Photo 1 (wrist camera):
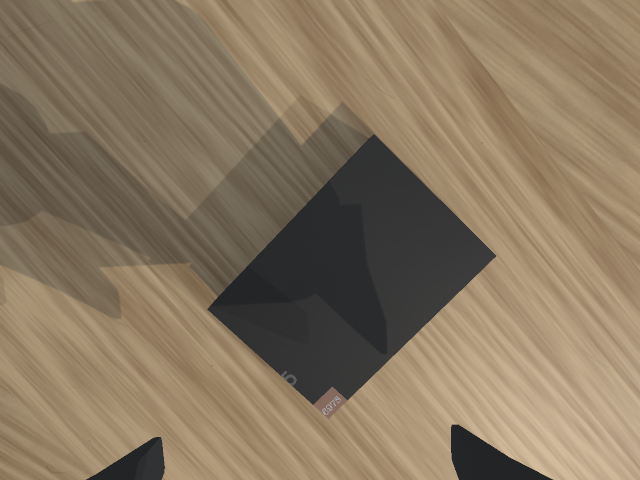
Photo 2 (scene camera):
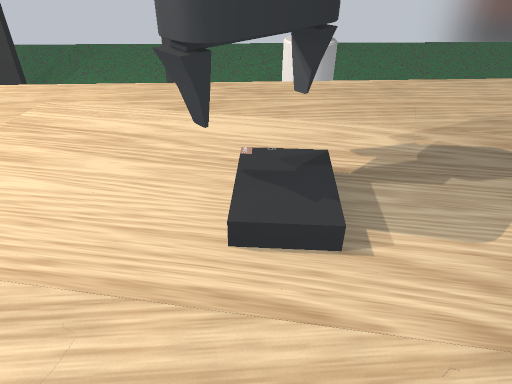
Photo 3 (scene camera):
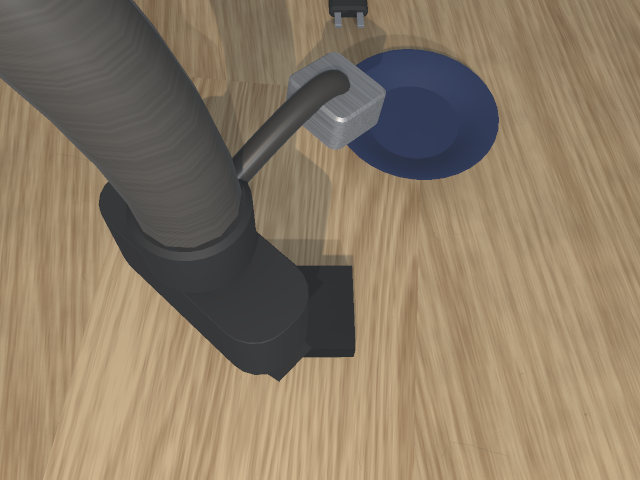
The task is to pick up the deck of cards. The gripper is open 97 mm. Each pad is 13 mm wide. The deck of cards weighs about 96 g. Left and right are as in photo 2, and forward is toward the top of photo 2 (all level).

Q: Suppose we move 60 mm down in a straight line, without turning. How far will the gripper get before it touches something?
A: About 52 mm
